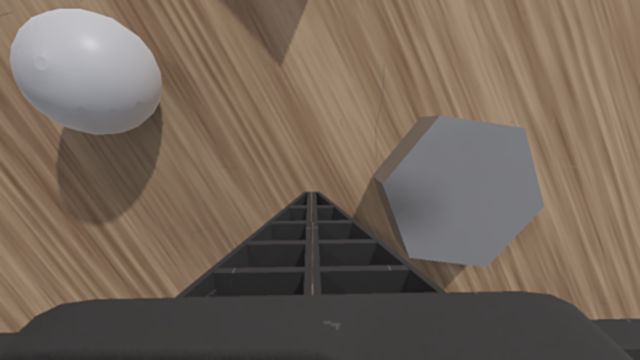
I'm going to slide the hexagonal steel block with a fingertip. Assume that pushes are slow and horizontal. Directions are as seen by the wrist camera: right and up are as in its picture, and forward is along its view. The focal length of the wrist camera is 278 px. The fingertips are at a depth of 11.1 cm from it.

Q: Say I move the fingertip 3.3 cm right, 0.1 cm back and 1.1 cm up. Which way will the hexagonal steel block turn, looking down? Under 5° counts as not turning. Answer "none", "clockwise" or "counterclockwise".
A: clockwise
